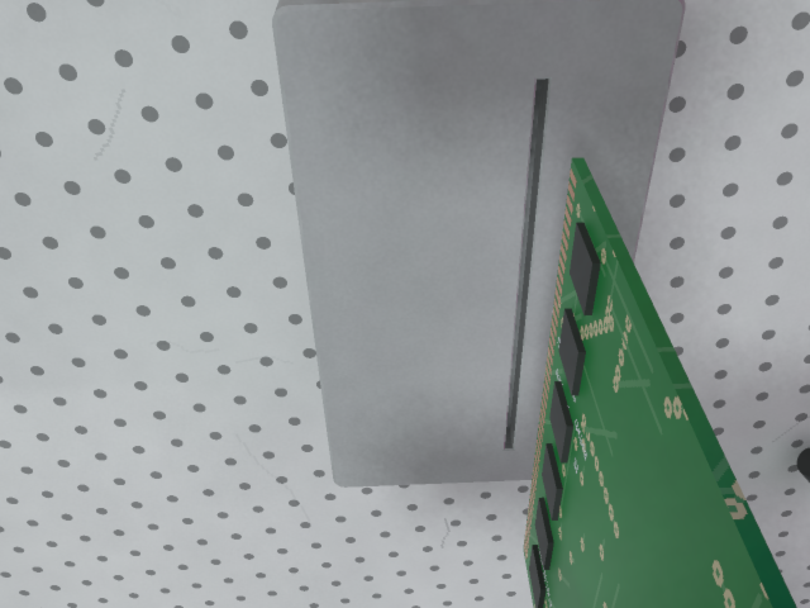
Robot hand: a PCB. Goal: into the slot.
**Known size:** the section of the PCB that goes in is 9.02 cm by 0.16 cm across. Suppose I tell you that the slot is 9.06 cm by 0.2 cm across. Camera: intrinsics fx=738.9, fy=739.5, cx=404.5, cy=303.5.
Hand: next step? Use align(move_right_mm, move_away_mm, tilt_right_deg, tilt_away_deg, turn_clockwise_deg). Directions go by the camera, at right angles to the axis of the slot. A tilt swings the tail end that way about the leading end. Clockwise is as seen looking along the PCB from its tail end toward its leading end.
align(0.1, -0.1, 0, 0, 0)

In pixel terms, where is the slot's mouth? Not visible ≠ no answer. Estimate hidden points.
(522, 299)

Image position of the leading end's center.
(546, 395)

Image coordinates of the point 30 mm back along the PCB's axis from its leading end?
(584, 547)

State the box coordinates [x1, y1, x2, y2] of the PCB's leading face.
[523, 171, 581, 541]

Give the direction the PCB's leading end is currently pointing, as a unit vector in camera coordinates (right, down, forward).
[-0.03, -0.62, 0.79]

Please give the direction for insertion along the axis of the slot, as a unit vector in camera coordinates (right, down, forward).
[-0.03, -0.62, 0.79]

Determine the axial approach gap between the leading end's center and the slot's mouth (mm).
26.7 mm

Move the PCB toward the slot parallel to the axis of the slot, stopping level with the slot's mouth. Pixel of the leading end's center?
(522, 299)
